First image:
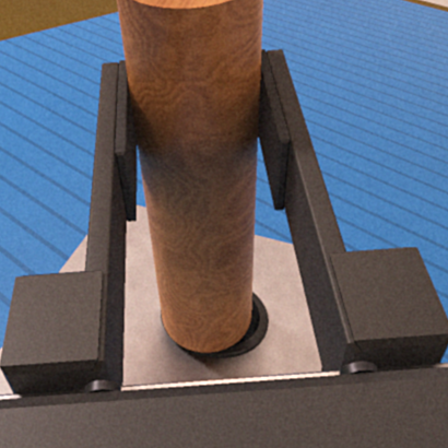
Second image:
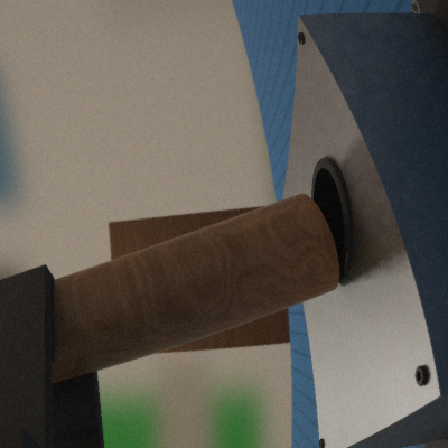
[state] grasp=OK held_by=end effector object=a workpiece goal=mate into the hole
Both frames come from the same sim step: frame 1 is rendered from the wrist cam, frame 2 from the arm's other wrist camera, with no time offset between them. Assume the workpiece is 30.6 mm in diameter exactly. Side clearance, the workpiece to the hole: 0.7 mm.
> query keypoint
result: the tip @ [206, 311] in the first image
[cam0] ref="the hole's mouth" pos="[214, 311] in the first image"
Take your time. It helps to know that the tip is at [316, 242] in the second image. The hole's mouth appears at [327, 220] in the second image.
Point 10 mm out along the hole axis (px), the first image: [217, 290]
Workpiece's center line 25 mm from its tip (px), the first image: [203, 266]
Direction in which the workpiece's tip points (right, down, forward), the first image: [0.06, 0.73, 0.68]
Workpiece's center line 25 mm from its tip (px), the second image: [242, 269]
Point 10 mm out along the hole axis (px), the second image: [297, 223]
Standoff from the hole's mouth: 5 mm
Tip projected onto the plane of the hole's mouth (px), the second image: [330, 240]
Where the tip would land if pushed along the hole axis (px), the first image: [204, 321]
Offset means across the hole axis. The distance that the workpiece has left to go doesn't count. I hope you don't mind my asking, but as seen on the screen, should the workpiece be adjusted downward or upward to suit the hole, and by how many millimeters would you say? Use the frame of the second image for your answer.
Upward, 6 mm
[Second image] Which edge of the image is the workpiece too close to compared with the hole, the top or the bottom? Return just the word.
bottom
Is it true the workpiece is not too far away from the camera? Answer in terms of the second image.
Yes
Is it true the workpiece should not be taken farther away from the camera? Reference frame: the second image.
No
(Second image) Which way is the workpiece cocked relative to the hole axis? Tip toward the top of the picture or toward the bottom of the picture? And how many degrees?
14 deg up
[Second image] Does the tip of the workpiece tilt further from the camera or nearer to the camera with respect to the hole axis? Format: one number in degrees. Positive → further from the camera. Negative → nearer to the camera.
4
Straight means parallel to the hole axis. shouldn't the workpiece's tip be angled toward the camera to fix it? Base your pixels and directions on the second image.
yes
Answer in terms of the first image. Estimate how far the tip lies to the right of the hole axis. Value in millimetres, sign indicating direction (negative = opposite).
-3
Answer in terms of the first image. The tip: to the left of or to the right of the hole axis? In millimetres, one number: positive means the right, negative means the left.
-3
